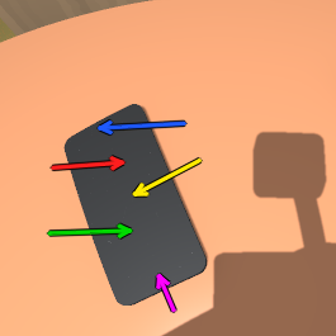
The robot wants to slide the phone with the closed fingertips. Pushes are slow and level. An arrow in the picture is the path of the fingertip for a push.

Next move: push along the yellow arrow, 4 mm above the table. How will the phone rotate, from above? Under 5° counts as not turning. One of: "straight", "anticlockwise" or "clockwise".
straight
